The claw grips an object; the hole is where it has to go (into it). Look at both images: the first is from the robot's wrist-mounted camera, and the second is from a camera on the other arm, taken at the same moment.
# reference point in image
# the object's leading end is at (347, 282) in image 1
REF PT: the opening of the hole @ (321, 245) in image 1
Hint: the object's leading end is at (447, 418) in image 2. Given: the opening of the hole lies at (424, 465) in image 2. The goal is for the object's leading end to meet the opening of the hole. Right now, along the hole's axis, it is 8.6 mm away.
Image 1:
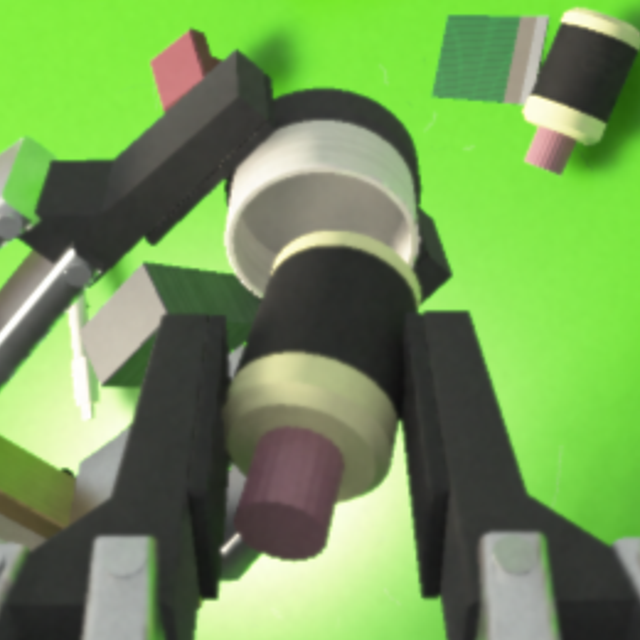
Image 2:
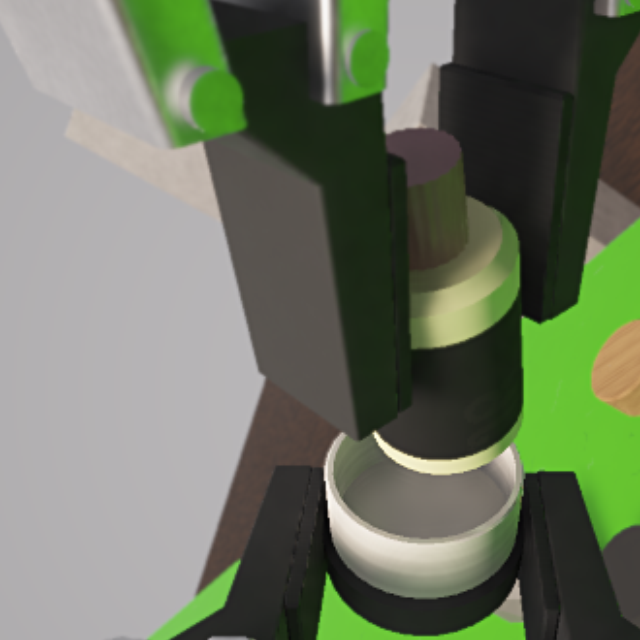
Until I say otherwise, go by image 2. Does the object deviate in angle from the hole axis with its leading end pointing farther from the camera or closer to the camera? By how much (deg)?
Farther, 8 deg
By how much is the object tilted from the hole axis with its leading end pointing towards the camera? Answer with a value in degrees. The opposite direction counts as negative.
-8
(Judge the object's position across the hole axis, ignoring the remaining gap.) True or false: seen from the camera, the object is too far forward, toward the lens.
False
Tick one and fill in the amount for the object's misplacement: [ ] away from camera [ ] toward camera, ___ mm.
Away from camera, 2 mm
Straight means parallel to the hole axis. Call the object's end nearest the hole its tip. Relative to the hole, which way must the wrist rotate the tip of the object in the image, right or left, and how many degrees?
Left, 7 degrees
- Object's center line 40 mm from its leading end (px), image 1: (294, 478)
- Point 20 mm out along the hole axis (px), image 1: (320, 326)
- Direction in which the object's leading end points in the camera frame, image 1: [0.22, -0.58, 0.79]
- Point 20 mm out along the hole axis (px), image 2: (426, 373)
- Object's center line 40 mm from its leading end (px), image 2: (417, 216)
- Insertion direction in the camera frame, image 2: [0.00, 0.75, 0.66]
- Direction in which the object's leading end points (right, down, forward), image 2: [0.13, 0.65, 0.74]
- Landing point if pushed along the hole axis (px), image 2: (446, 455)
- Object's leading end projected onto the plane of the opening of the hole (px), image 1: (346, 249)
